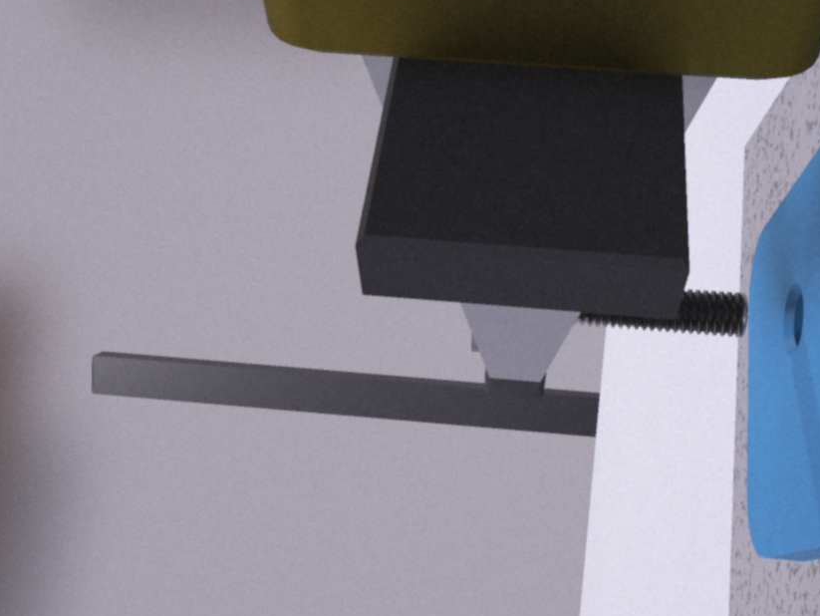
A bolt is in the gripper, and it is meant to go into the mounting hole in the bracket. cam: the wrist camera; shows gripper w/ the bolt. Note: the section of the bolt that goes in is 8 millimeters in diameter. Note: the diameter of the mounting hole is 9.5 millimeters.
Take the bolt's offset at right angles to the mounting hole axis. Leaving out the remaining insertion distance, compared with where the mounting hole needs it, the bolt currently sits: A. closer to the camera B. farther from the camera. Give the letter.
B
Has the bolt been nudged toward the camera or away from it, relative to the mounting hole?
Away from it
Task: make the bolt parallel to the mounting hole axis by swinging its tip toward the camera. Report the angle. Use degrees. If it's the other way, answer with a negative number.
0
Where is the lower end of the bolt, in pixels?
(743, 315)
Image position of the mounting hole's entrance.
(793, 319)
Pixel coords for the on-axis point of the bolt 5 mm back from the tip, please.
(713, 313)
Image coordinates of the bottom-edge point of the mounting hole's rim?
(790, 347)
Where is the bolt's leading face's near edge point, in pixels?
(748, 315)
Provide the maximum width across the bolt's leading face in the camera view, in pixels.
45 px
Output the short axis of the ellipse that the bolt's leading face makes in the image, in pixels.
10 px
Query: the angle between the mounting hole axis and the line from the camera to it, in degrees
75°
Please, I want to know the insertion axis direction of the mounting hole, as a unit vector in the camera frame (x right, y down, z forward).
[0.99, 0.08, -0.06]
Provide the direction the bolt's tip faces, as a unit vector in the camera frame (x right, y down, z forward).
[1.00, 0.07, -0.06]
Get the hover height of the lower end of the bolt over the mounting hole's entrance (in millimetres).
8.1 mm
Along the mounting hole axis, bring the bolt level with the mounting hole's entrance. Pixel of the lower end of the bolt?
(791, 319)
